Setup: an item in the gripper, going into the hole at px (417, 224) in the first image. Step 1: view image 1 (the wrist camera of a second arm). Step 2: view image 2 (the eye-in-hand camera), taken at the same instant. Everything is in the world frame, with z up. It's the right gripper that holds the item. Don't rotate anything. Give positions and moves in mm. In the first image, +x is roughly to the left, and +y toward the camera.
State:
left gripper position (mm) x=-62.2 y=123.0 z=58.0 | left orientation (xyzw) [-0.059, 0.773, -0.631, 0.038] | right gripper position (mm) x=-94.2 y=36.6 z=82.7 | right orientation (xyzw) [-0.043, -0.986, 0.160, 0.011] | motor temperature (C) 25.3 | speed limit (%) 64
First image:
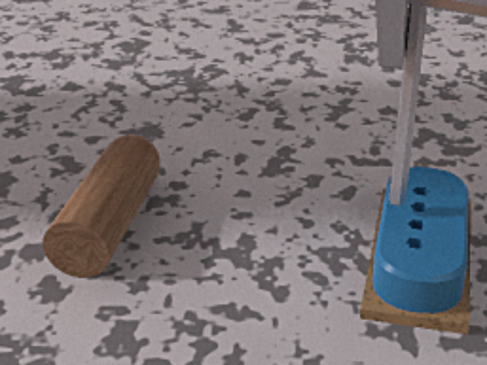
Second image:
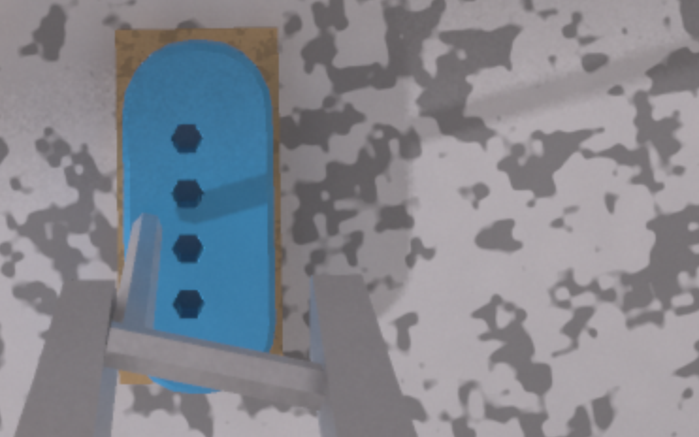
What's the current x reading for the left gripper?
-62.2 mm
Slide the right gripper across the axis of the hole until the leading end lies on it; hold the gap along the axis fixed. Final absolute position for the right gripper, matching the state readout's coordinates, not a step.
x=-99.8 y=41.4 z=82.7
